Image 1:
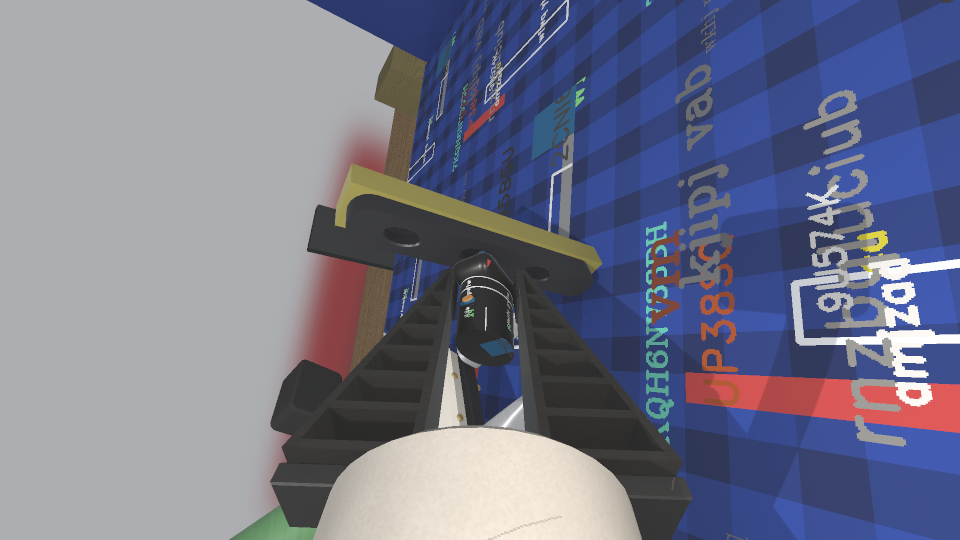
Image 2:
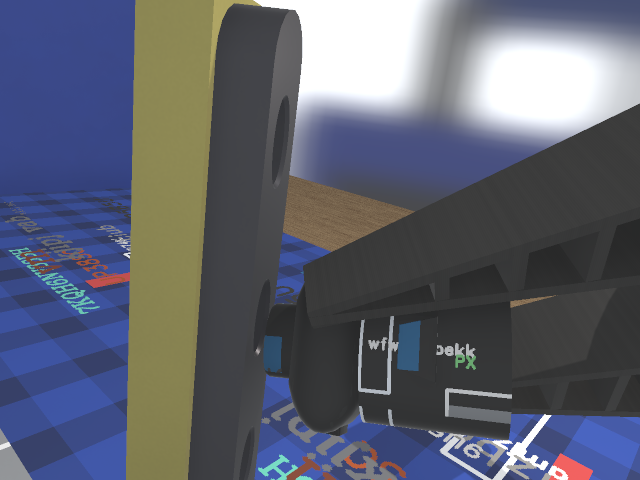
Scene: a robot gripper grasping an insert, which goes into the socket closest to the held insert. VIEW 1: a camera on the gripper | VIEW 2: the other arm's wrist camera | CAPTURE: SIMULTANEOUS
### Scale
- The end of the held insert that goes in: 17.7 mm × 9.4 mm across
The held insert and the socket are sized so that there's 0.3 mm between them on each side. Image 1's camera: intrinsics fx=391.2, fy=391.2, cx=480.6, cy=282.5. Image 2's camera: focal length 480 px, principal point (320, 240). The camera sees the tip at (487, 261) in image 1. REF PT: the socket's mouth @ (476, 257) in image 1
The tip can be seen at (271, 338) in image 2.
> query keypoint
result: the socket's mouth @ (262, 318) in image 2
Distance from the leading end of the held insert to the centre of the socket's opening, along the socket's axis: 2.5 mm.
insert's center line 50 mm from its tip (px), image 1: (485, 342)
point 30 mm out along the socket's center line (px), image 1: (487, 301)
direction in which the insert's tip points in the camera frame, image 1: [0.03, -0.76, 0.65]
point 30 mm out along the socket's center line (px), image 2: (387, 344)
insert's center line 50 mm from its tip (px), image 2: (488, 356)
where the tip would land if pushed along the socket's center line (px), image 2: (261, 336)
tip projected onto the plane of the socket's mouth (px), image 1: (486, 258)
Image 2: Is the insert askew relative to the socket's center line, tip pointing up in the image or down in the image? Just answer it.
down
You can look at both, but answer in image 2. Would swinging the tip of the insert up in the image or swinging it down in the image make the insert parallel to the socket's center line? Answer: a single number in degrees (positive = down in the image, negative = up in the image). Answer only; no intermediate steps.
-7
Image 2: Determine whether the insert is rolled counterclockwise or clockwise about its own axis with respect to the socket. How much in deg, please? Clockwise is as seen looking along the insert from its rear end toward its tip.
clockwise, 30°
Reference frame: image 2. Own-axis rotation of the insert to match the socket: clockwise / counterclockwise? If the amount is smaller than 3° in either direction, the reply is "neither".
counterclockwise
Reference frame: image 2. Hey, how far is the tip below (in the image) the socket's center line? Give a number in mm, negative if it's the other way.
4.3
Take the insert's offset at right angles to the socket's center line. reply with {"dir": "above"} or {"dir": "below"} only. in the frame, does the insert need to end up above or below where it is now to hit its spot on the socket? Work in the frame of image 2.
{"dir": "above"}
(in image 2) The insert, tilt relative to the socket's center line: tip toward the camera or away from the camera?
away
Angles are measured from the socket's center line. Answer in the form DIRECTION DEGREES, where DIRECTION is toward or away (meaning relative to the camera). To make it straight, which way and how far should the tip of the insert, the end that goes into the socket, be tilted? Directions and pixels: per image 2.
toward 10
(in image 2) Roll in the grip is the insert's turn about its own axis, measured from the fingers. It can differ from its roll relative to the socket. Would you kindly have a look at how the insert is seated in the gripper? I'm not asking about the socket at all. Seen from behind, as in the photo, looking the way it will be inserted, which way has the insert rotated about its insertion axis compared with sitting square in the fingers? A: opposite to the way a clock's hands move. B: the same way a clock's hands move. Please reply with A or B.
A
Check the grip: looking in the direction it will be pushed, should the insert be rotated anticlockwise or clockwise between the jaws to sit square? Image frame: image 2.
It should be rotated clockwise between the jaws.
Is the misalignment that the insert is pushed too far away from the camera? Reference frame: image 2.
Yes
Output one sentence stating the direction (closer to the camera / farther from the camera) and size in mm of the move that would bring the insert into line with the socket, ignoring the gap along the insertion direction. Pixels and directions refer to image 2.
Move it 4.1 mm closer to the camera.
